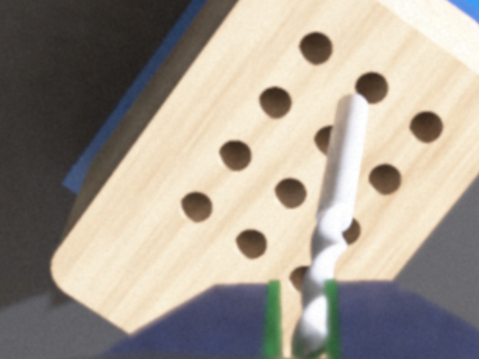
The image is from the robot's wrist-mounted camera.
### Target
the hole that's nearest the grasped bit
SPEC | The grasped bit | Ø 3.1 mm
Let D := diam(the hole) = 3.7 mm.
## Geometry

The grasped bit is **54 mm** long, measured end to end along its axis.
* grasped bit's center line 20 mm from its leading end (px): [336, 197]
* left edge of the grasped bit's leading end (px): [336, 107]
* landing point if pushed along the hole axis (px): [350, 84]

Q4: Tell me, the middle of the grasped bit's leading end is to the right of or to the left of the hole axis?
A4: left
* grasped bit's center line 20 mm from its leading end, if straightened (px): [358, 171]

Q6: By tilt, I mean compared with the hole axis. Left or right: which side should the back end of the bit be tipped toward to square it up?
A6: Right

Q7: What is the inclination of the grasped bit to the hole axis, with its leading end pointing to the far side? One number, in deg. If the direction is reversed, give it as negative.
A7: -6.4

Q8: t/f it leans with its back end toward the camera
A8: false
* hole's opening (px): [371, 88]
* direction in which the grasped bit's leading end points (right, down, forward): [0.10, -0.47, 0.88]

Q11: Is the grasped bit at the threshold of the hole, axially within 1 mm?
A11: no
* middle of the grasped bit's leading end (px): [352, 106]
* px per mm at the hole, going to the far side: 9.2

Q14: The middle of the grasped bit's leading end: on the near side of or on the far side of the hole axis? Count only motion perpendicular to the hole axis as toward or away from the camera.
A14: near side

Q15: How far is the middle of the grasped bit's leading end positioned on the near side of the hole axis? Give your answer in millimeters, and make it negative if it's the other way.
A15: 1
